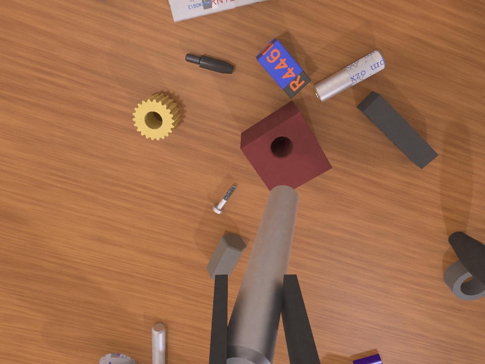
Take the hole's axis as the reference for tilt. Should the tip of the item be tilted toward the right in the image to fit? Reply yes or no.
no

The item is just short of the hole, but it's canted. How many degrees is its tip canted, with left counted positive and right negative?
-14°

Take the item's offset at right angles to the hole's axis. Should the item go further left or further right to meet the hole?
right

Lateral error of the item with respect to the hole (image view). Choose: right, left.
Left

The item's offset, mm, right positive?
-6.3 mm
